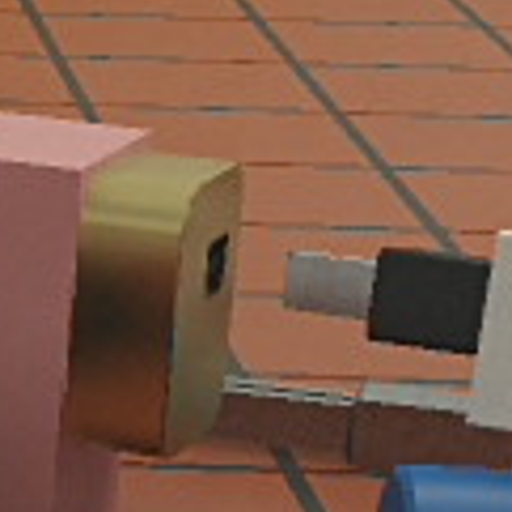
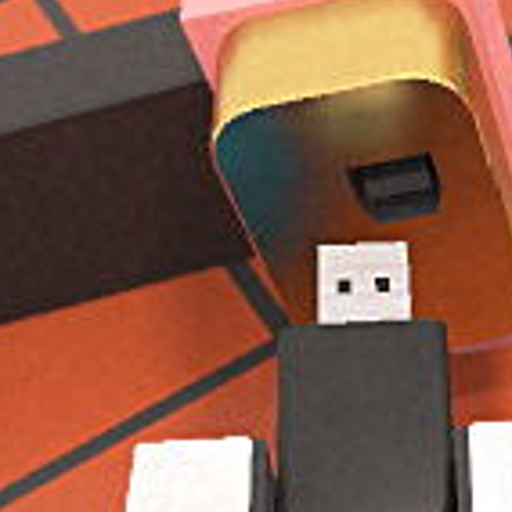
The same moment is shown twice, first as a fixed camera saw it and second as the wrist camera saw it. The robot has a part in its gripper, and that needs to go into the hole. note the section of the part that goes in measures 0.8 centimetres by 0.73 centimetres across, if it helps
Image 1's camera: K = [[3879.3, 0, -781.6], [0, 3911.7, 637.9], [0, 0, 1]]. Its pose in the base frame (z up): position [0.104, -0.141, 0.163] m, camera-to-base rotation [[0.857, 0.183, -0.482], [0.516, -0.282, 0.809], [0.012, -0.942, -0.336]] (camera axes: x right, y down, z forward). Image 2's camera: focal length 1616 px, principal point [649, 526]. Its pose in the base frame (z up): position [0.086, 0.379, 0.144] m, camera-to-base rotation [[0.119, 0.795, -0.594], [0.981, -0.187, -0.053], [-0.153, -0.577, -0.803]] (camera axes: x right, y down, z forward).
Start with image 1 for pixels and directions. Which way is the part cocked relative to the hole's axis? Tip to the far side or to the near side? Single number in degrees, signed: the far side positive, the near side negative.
0

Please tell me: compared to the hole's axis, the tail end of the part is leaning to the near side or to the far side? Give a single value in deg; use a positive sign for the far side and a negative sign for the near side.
0

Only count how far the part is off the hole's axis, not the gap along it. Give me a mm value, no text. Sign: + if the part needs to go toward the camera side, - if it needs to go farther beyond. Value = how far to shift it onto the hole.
-3

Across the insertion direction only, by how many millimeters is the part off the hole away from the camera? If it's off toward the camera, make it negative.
-3 mm

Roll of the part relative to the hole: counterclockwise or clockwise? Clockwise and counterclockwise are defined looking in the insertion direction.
clockwise
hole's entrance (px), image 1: [216, 266]
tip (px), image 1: [291, 279]
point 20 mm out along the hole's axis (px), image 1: [368, 288]
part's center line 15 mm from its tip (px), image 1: [407, 296]
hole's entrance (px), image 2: [398, 190]
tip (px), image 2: [366, 270]
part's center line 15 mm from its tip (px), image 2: [368, 389]
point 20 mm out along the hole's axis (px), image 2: [404, 337]
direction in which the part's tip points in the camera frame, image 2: [-0.12, -0.80, 0.59]
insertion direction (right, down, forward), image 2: [-0.12, -0.80, 0.59]
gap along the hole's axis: 0.011 m
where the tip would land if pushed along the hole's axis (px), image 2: [364, 192]
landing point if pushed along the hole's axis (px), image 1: [208, 267]
